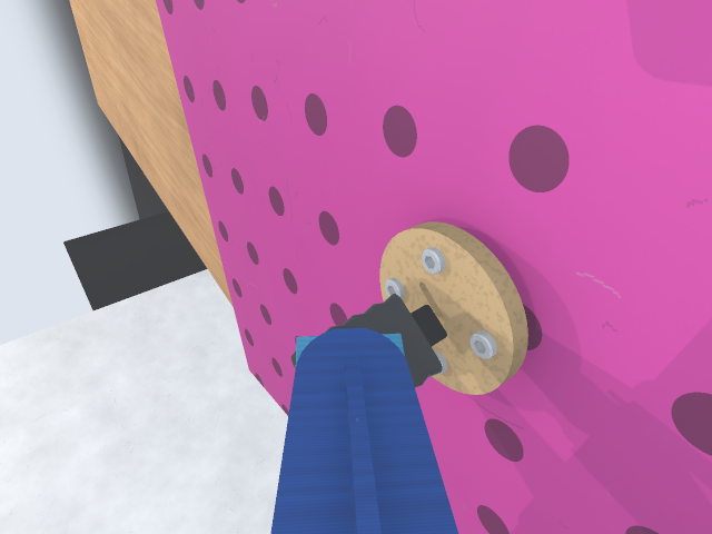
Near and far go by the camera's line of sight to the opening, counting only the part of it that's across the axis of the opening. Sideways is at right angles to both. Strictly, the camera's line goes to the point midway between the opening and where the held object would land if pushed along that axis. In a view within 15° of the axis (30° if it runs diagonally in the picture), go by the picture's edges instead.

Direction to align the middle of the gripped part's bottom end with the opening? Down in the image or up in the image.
up

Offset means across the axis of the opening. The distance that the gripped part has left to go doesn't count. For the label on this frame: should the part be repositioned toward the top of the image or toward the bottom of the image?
Top

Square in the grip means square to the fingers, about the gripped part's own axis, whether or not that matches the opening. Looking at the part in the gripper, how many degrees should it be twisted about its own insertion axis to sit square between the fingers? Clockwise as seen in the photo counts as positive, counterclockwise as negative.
-26°

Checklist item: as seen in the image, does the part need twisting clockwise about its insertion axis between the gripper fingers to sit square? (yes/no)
No

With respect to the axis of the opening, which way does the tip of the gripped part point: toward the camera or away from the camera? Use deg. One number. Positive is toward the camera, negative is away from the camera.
2

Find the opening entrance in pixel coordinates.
[430, 300]

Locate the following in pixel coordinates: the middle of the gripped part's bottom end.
[436, 320]

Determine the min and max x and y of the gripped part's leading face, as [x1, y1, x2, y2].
[425, 304, 448, 336]

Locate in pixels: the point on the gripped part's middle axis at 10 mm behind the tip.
[408, 337]

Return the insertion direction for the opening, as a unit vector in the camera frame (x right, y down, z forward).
[0.79, -0.35, 0.50]

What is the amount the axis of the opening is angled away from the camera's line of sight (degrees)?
54

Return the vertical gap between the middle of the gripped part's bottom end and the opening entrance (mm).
1.7

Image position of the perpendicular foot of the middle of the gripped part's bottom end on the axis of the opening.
[426, 302]
